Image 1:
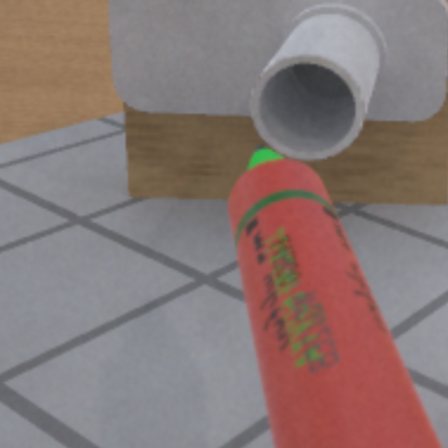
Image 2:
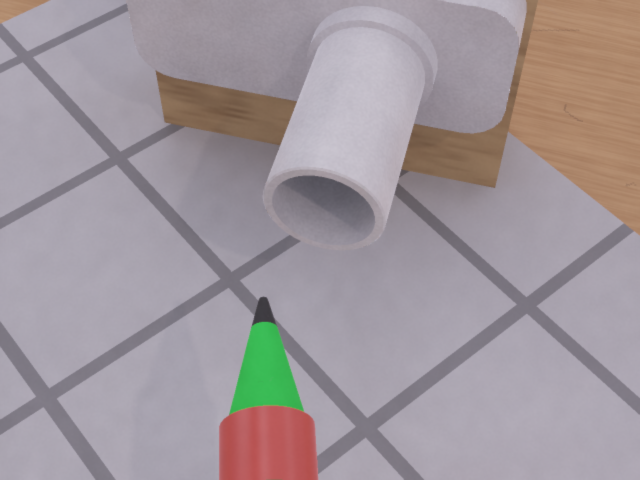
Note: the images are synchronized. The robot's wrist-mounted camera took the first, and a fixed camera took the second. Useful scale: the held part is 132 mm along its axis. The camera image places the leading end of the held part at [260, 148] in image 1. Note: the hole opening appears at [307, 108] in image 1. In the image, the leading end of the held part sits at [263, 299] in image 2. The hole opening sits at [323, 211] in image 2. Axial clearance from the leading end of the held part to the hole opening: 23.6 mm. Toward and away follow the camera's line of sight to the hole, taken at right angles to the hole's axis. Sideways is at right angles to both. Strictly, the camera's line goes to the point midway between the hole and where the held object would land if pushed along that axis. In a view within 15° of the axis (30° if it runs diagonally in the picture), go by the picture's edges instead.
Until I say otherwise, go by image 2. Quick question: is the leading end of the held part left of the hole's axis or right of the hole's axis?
left
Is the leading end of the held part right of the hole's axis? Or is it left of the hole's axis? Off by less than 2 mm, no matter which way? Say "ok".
left
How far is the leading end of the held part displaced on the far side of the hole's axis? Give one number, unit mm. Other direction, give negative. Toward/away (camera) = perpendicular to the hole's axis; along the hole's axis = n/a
+2.4
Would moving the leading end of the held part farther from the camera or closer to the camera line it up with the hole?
closer
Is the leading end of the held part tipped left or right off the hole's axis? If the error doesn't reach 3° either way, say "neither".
left
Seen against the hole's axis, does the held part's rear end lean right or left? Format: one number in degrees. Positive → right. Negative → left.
+18
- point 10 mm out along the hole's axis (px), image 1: [300, 122]
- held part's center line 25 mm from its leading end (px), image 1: [275, 197]
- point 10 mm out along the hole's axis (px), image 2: [310, 248]
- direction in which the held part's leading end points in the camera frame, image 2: [-0.06, -0.80, 0.60]
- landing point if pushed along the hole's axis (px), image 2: [295, 209]
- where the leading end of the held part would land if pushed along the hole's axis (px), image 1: [281, 112]
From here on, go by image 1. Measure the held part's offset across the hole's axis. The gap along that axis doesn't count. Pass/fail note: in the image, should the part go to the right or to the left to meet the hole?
To the right
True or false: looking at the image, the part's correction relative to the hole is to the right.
True
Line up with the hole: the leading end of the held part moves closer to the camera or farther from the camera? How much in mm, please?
3.7 mm closer
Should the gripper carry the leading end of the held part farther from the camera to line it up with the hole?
no
